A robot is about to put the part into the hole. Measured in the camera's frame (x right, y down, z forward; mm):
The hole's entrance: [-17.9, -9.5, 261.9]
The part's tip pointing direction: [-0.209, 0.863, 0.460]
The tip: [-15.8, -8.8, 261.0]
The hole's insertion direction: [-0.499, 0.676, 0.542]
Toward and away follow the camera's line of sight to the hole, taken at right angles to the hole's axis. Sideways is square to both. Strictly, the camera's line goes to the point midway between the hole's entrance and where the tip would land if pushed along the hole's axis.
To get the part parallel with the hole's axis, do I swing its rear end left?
No

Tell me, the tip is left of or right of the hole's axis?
Right

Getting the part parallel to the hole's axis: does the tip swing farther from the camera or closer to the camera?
Farther

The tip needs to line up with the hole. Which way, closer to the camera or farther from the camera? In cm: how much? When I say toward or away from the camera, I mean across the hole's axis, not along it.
0.06 cm farther
